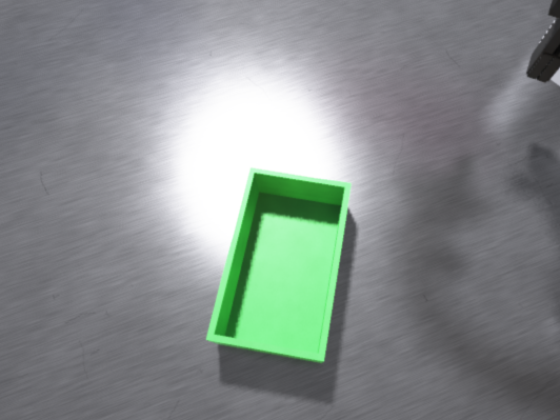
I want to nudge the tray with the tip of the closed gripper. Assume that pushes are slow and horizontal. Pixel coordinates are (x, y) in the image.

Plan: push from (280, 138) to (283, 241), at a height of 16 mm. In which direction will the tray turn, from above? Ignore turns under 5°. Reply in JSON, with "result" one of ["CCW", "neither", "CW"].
{"result": "neither"}
